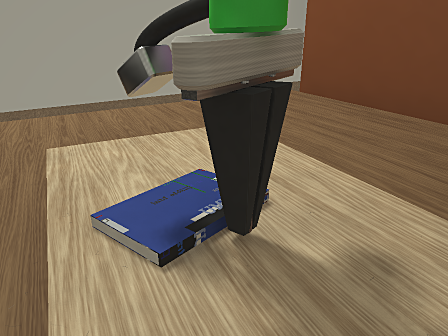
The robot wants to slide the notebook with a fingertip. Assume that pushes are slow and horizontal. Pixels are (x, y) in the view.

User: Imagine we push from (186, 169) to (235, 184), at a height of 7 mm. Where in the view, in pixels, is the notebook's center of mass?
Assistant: (184, 207)

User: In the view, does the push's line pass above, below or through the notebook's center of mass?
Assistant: Above it

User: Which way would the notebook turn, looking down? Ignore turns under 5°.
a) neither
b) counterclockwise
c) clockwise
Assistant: c
